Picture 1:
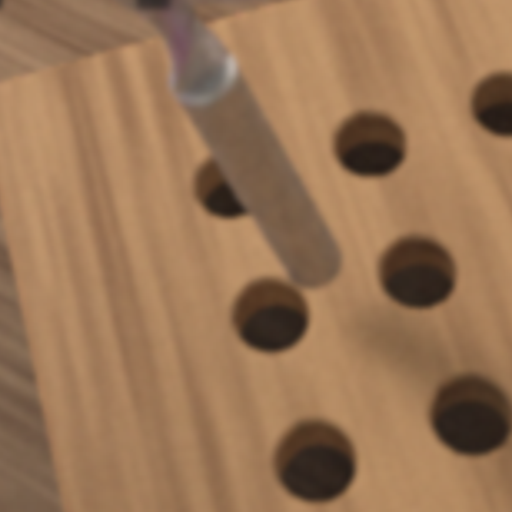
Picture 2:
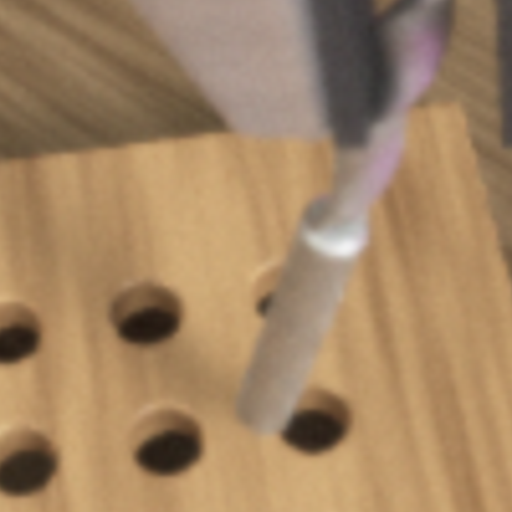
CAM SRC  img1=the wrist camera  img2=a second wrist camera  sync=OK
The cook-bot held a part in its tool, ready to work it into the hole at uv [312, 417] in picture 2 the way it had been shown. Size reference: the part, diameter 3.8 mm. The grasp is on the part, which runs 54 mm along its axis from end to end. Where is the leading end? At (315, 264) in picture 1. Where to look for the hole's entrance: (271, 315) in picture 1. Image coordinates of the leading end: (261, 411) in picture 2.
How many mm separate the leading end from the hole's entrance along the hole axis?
3.7 mm

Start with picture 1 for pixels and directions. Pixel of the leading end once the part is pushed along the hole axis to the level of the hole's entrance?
(319, 289)

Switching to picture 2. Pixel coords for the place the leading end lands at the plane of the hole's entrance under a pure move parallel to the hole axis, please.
(263, 435)

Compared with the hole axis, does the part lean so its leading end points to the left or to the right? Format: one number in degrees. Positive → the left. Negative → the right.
10.8

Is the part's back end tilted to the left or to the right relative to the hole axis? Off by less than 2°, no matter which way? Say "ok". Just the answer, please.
Right

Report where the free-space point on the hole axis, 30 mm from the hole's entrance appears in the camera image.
(312, 174)

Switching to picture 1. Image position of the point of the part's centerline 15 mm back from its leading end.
(250, 154)

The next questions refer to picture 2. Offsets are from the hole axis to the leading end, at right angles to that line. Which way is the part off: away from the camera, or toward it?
toward

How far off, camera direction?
1.3 mm too close to the camera.

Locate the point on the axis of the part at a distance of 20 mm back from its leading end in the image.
(319, 261)

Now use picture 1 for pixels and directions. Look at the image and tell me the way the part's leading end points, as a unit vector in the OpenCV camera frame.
[0.32, 0.59, 0.74]

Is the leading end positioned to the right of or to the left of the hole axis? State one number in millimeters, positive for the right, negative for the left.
3.4

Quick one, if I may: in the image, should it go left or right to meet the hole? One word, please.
left
